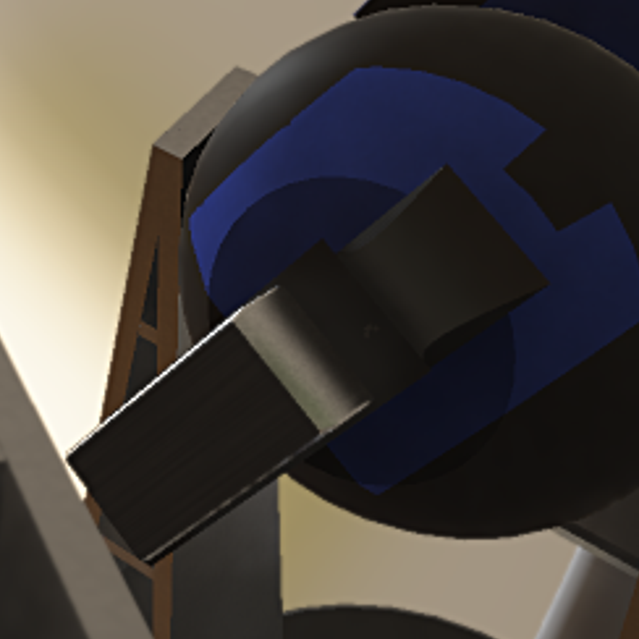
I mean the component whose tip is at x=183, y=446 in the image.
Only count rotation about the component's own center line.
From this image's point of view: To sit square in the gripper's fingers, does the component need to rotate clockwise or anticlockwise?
Anticlockwise
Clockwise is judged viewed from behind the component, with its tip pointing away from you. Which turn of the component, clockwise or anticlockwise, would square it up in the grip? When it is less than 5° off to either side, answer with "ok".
Clockwise
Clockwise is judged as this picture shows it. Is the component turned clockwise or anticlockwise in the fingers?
Clockwise
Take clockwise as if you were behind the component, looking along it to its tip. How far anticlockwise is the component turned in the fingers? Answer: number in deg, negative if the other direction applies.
29
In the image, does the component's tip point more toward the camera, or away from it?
Toward
